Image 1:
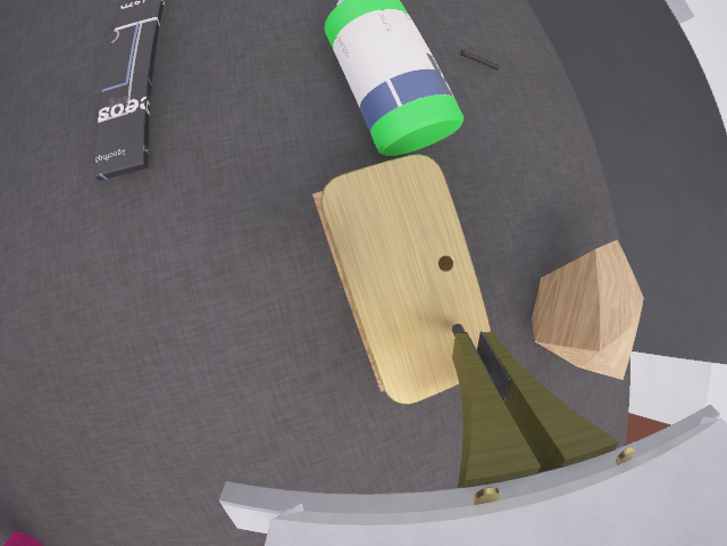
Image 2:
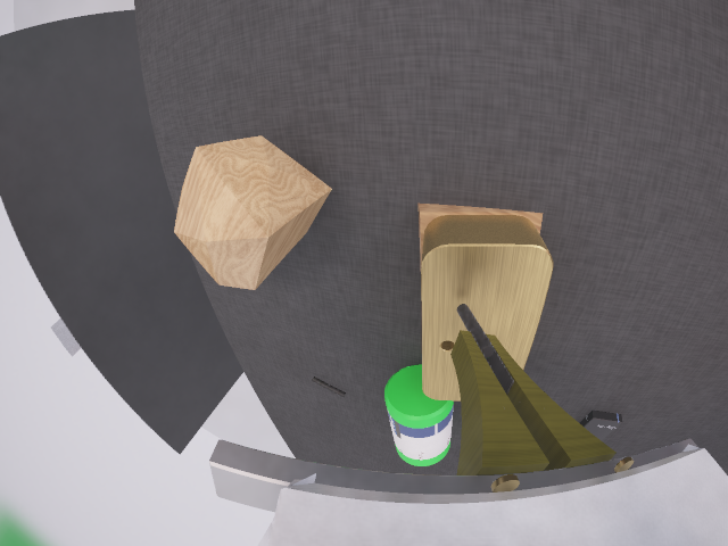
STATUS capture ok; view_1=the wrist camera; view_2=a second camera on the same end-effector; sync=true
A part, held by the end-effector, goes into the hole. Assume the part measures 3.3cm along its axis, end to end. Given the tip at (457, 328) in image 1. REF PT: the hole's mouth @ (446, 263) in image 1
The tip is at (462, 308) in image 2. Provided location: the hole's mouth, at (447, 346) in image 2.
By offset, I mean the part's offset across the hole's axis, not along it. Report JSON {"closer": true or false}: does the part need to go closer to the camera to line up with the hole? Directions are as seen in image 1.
{"closer": true}

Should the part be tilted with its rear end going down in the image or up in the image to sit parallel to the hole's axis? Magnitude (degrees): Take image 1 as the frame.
Unclear from this view: somewhere between 41° up and 13° up. I'd look again from closer, or from another side.

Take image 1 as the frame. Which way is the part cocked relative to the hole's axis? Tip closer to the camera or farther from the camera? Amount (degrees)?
Can't tell exactly from this view: somewhere between 19° closer and 11° farther. I'd look again from closer, or from another side.
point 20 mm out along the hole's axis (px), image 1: (465, 264)
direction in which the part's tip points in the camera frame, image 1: [0.00, -0.31, 0.95]
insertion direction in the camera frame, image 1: [-0.12, -0.02, 0.99]
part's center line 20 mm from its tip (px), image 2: (476, 333)
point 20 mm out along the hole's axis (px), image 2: (447, 379)
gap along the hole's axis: 4 mm
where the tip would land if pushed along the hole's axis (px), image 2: (462, 302)
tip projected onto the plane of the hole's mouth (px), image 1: (453, 326)

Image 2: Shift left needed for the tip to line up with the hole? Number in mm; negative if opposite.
+7

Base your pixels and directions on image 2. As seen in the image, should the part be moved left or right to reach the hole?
Left
